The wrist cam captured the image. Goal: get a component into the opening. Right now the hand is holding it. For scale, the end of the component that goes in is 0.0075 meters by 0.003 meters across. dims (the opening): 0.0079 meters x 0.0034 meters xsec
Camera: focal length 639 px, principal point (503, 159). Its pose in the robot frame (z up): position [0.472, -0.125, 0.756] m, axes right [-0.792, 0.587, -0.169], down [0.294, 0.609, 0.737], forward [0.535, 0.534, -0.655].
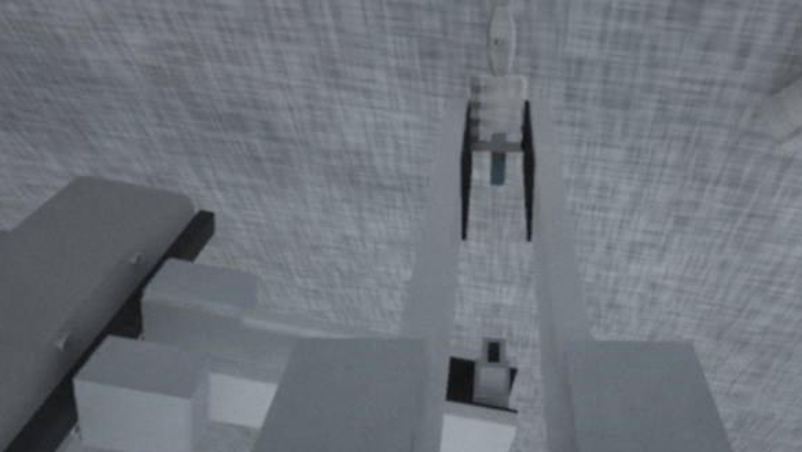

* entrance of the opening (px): (493, 351)
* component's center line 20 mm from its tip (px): (499, 100)
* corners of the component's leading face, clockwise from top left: (493, 180), (505, 180), (502, 186), (490, 185)
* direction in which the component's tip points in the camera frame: [-0.02, 0.99, 0.15]
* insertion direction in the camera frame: [-0.06, 0.88, 0.47]

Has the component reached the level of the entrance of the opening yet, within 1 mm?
no
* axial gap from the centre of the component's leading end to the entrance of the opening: 55 mm
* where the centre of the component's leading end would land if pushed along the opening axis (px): (487, 349)
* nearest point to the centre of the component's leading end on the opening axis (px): (505, 185)

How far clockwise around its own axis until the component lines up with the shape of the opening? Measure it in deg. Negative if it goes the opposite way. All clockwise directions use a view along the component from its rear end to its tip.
-4.4

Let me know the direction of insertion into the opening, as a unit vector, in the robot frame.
[0.56, 0.75, 0.35]

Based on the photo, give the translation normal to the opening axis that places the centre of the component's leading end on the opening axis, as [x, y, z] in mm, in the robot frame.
[-1.7, 1.0, 0.4]

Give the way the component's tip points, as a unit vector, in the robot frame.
[0.39, 0.67, 0.63]

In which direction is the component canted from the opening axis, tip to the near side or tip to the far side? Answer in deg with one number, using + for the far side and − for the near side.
-19.4

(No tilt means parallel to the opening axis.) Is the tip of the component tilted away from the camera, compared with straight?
No

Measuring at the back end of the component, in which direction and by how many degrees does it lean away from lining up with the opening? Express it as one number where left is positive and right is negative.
+2.7°

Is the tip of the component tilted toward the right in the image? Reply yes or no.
yes

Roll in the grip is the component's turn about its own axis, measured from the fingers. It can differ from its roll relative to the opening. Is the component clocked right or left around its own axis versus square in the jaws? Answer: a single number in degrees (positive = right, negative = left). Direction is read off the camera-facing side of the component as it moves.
-5.1

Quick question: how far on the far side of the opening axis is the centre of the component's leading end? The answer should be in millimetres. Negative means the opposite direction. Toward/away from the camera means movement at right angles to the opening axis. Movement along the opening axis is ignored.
1
